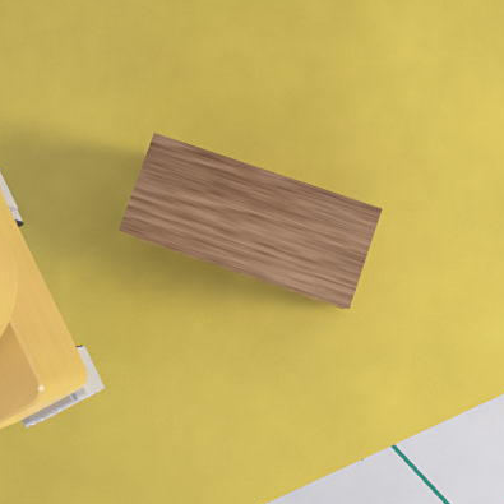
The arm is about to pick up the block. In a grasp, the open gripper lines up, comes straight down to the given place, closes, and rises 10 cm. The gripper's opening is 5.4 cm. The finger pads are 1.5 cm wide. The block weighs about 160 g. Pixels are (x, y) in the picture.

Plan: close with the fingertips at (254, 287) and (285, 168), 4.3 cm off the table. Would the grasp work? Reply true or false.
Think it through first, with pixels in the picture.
Way in: clear.
The fingers overlap it by 1.6 cm from their tips.
Width at the pads: 4.4 cm
Once gripped, the pads press on it about 5° from head-on.
Weight: about 160 g
Center of mass: (254, 226), 0.8 cm horizontally from the middle of where it's gripped
The pads can hold that.
Answer: true
